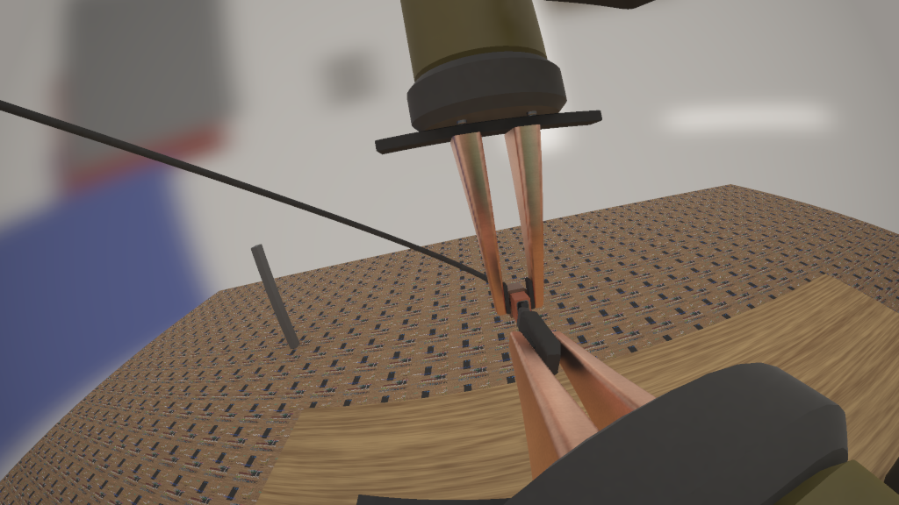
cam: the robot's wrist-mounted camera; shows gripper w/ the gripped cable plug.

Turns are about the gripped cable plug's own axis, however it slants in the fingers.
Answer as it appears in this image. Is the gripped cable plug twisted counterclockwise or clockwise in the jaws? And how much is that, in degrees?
0°
